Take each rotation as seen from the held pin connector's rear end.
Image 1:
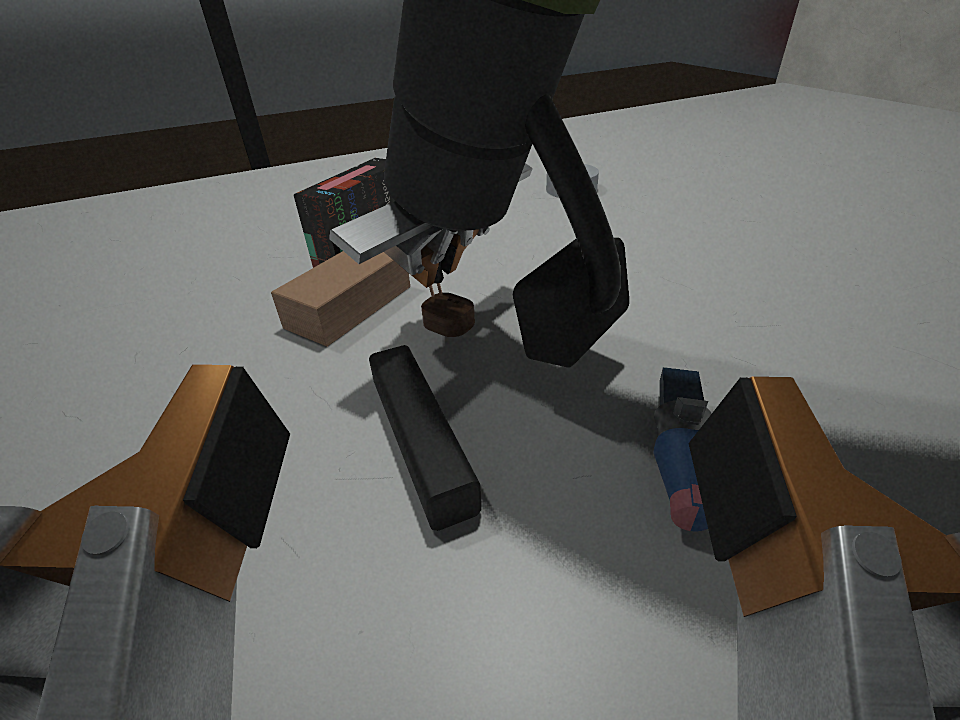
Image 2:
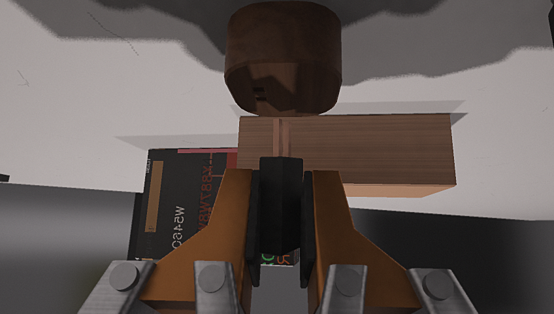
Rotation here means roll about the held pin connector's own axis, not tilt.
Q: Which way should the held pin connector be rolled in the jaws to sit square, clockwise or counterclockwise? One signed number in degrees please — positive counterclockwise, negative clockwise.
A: -28
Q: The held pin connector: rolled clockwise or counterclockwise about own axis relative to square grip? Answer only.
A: Counterclockwise
